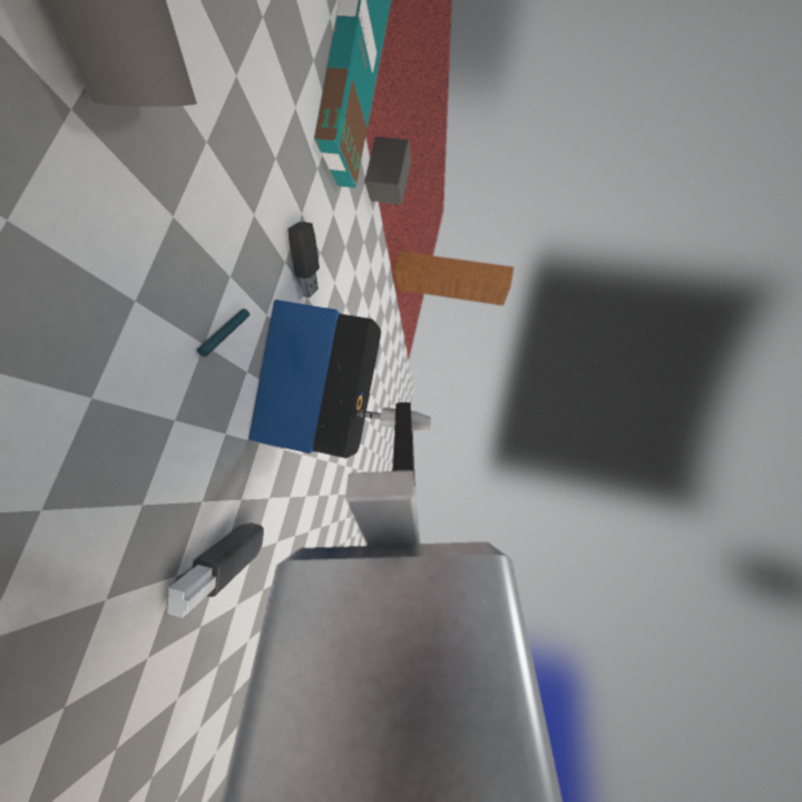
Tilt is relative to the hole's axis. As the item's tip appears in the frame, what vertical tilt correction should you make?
Tip tilted up
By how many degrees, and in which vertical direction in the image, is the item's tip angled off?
3° down
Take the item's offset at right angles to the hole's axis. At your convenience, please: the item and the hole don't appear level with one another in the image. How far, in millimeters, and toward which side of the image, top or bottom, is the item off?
Toward the bottom, 5 mm
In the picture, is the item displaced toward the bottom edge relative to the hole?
Yes
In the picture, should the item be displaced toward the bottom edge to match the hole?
No
